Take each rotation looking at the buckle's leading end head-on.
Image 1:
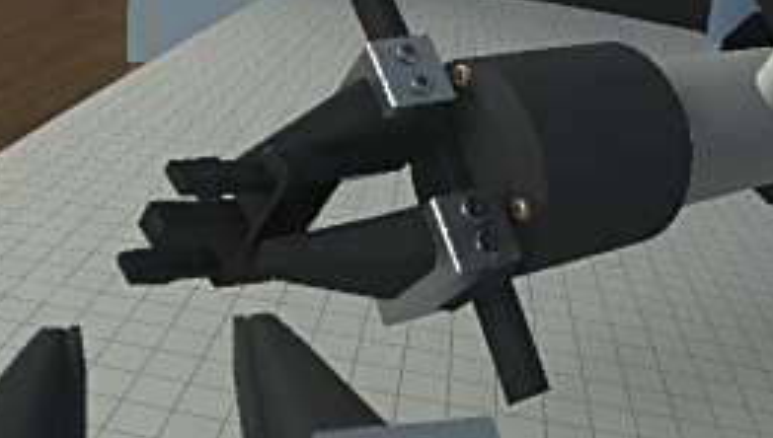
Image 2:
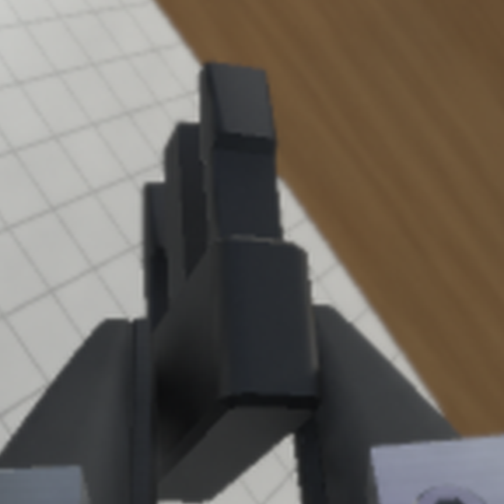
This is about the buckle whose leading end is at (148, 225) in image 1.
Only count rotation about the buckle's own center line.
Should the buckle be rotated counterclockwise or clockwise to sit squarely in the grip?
clockwise

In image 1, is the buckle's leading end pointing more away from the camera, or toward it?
toward

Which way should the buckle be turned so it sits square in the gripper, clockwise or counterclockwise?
clockwise
